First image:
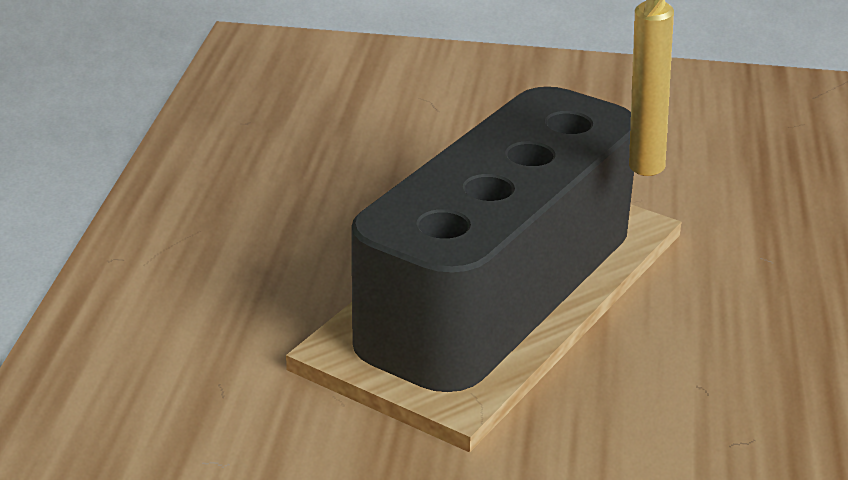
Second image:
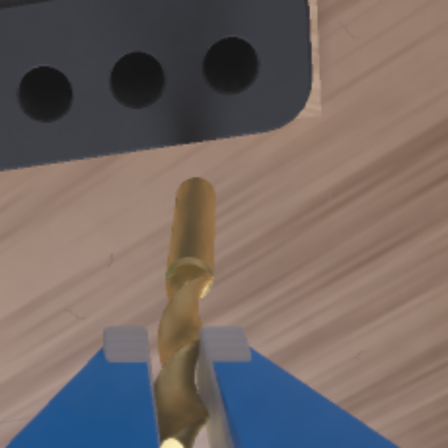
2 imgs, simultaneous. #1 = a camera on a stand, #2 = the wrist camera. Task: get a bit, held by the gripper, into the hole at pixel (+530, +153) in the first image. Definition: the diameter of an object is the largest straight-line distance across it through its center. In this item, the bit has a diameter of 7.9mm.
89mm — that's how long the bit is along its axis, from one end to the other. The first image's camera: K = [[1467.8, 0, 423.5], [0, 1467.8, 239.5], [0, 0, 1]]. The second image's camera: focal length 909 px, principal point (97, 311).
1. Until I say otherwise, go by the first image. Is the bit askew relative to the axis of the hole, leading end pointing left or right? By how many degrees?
3.6 degrees right

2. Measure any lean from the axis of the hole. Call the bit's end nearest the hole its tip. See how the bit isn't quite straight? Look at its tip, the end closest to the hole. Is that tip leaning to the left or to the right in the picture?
Right

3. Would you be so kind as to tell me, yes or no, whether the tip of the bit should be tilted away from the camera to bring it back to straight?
No

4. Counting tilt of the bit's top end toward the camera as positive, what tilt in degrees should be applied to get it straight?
-6.0°

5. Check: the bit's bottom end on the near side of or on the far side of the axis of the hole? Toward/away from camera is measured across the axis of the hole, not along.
near side

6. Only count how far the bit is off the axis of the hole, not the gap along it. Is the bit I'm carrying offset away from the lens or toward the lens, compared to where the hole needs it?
It's offset toward the lens.

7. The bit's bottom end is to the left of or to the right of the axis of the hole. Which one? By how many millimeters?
25.7 mm right

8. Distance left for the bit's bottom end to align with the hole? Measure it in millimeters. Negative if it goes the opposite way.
25.7
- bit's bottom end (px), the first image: (647, 167)
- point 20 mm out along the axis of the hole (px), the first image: (535, 72)
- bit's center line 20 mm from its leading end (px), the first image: (650, 90)
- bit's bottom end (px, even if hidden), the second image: (196, 194)
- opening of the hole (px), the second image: (137, 79)
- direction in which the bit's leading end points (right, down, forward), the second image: [0.12, -0.46, 0.88]
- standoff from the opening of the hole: 0.5 mm
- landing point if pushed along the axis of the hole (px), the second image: (195, 193)
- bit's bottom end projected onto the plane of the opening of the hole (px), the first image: (646, 169)

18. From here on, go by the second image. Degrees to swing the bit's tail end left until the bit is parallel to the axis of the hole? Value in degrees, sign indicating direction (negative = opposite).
-6.9

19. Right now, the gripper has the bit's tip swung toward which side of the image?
Right
